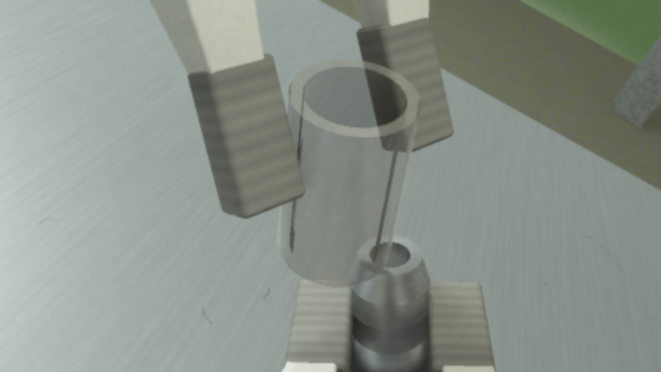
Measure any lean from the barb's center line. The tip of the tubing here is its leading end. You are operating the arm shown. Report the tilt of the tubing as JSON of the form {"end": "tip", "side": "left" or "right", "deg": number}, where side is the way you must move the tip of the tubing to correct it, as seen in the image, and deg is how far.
{"end": "tip", "side": "right", "deg": 8}

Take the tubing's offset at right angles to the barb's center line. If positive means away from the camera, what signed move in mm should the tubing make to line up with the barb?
+3.9 mm

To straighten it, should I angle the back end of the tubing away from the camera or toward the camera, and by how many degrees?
Away from the camera, 11 degrees

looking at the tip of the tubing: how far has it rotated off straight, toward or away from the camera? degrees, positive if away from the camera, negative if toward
+11°

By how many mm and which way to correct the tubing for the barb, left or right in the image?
8.4 mm right

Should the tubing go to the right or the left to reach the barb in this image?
The right
